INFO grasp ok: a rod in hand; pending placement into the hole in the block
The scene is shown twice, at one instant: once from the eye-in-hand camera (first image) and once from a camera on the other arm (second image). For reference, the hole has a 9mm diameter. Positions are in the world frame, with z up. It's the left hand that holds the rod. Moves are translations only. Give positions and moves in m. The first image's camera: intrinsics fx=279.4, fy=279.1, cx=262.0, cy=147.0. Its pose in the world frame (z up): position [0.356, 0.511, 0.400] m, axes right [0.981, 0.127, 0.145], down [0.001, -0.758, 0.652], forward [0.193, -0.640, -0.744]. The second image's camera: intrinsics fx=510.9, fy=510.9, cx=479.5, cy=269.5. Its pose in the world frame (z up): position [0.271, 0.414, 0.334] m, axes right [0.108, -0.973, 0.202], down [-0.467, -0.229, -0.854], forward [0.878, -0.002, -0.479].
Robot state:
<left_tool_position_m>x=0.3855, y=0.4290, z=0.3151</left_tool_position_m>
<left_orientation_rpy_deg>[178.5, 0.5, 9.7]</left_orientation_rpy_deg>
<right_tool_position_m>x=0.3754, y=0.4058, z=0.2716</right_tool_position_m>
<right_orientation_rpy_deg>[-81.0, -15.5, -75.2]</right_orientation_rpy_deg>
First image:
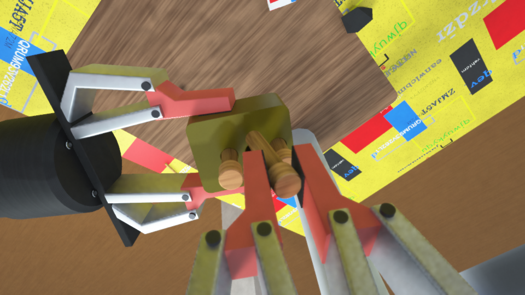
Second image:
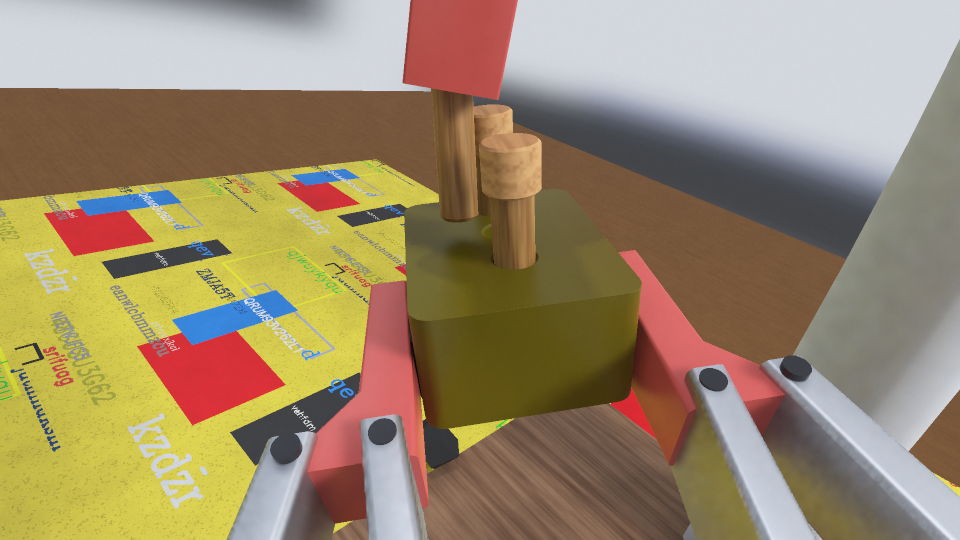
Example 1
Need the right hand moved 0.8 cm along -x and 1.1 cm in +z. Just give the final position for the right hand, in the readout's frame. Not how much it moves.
x=0.3674, y=0.4058, z=0.2826

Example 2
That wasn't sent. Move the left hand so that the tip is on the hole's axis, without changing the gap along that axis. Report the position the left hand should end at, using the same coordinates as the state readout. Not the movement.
x=0.3870, y=0.4197, z=0.3177

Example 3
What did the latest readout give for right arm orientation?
[-81.0, -15.5, -75.2]
